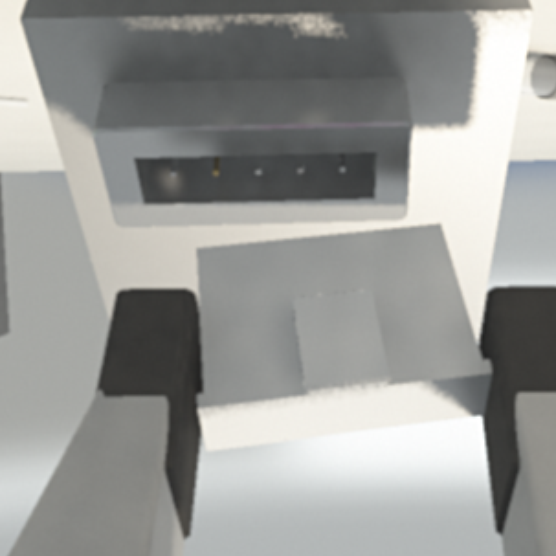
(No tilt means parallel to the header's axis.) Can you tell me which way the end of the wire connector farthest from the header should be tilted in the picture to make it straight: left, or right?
Left

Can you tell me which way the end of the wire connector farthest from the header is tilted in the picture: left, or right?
Right

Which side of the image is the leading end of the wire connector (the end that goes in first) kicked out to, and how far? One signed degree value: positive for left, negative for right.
6°

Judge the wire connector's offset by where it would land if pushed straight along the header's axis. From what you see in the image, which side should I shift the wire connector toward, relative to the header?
The left

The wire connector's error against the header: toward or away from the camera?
Away

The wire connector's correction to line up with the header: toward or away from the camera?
Toward

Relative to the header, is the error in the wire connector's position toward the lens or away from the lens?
Away from the lens
